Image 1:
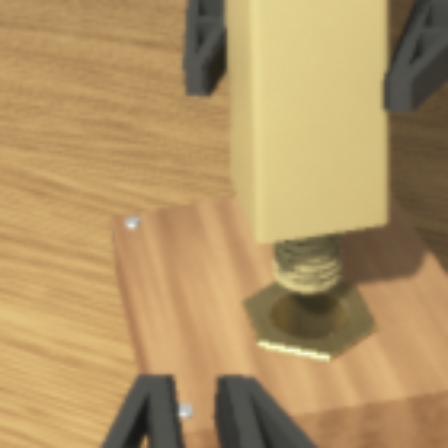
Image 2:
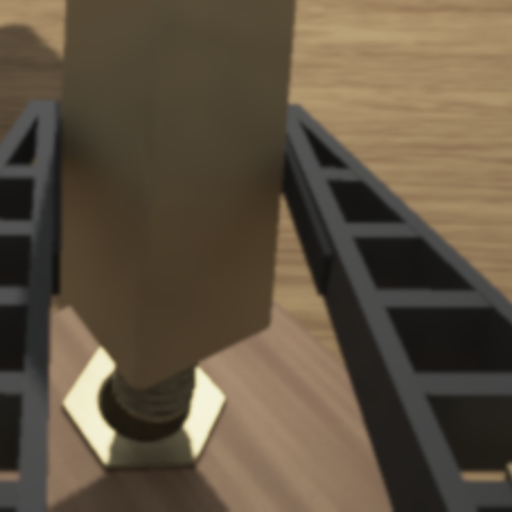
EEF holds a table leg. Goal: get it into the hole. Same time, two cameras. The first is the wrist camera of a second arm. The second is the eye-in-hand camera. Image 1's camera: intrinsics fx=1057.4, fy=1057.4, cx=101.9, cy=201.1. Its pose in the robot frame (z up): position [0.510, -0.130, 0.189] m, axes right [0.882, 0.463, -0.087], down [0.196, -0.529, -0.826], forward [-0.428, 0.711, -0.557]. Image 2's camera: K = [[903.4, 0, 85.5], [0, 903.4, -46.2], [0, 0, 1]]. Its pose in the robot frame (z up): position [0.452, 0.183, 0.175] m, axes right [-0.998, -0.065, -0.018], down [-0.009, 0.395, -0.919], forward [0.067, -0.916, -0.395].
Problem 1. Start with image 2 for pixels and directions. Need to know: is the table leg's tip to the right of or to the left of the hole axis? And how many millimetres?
1.8 mm right

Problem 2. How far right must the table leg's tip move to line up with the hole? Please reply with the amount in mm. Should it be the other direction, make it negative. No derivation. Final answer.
-1.8

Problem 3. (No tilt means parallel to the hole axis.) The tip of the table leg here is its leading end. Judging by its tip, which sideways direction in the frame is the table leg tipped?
Left

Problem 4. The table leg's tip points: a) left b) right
a

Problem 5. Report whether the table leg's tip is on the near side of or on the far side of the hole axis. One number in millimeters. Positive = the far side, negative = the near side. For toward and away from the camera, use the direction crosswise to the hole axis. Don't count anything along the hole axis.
-4.1
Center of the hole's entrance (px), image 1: (308, 312)
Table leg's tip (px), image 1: (307, 273)
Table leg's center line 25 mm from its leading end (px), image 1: (306, 183)
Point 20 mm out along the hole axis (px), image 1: (310, 243)
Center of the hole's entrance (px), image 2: (144, 399)
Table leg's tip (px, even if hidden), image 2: (154, 387)
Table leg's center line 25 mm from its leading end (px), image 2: (160, 283)
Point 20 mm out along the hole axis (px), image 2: (144, 322)
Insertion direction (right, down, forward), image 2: [0.02, 0.92, 0.39]
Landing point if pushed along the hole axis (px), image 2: (153, 418)
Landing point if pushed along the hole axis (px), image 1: (306, 300)
